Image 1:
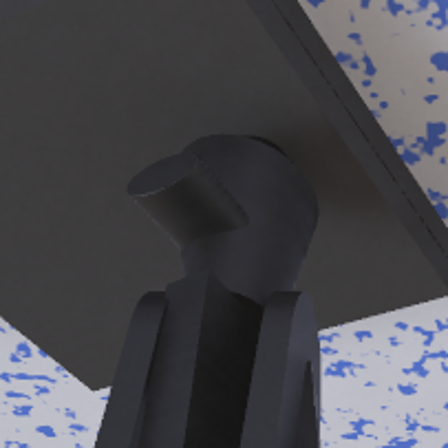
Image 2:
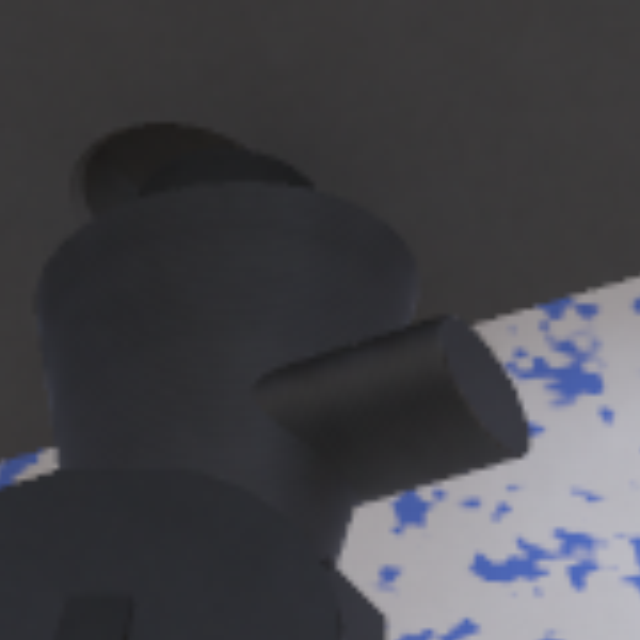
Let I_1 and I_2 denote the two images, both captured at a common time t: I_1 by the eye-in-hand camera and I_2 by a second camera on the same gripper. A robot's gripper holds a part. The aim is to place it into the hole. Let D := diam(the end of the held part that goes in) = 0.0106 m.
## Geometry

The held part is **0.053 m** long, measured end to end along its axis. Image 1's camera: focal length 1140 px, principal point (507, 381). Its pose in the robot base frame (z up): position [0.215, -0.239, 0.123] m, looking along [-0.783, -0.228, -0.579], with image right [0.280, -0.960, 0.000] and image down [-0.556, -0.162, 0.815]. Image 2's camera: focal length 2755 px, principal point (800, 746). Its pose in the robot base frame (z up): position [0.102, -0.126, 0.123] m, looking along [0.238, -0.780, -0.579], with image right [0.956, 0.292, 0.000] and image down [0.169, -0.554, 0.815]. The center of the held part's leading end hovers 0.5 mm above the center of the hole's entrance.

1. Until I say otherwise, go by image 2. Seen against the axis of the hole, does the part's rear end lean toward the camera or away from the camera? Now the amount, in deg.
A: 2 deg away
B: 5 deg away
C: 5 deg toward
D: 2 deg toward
A

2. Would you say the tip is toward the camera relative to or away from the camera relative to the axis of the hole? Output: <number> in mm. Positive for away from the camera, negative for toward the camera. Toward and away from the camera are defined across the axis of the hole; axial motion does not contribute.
-1

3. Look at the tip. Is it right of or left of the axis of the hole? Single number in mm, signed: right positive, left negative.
+3

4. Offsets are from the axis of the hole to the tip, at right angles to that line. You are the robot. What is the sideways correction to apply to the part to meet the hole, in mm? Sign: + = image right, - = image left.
-3 mm

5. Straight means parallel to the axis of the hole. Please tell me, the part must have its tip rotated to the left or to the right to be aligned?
To the right.

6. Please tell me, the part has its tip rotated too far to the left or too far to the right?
Too far to the left.
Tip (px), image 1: (251, 165)
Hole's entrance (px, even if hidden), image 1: (257, 178)
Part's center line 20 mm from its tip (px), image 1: (238, 274)
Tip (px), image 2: (233, 212)
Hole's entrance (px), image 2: (181, 207)
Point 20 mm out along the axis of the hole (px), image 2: (130, 484)
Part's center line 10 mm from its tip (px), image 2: (222, 354)
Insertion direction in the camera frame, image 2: [0.00, -0.82, 0.58]
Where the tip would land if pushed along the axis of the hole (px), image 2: (235, 206)
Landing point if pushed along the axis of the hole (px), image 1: (252, 162)

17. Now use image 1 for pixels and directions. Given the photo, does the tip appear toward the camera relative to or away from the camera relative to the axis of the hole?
Toward
